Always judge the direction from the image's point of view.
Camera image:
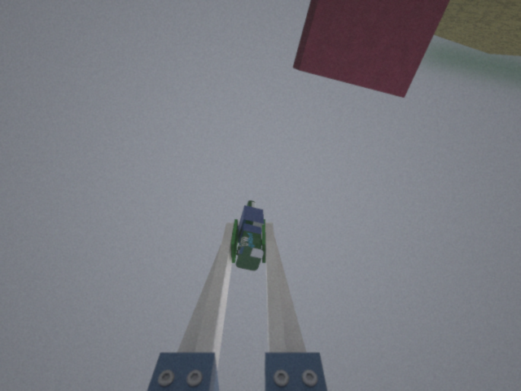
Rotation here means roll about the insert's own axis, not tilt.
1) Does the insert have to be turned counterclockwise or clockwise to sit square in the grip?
counterclockwise

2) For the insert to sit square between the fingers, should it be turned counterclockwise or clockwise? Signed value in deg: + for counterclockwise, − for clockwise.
15.9
